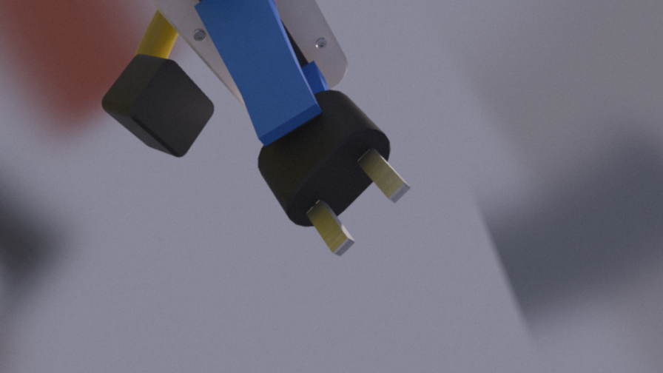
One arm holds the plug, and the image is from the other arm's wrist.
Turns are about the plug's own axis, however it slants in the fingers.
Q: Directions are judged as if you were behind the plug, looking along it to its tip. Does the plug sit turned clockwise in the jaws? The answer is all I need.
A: yes
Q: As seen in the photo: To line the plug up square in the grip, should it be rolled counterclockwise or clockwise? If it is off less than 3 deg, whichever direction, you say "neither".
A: clockwise
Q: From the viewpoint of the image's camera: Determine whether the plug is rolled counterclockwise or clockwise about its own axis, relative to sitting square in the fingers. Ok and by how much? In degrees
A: 11.5 deg counterclockwise
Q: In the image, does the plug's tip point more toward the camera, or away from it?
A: toward
